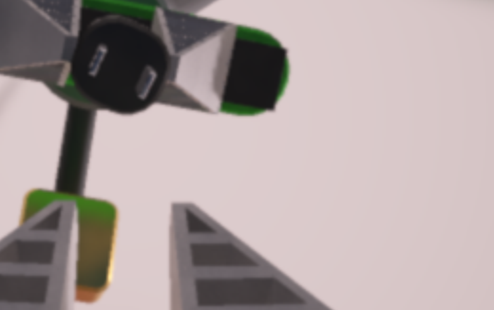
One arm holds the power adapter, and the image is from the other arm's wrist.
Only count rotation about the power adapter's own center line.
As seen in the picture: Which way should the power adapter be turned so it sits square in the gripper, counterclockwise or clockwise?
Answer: counterclockwise
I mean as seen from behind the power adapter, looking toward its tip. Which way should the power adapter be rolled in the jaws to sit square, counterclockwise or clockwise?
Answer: clockwise
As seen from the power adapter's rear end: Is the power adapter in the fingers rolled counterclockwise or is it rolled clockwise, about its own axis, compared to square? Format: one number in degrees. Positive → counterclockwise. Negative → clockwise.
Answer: 14
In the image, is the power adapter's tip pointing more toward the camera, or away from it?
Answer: toward
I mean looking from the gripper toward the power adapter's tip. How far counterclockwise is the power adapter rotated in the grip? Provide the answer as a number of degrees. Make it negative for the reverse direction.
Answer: 14
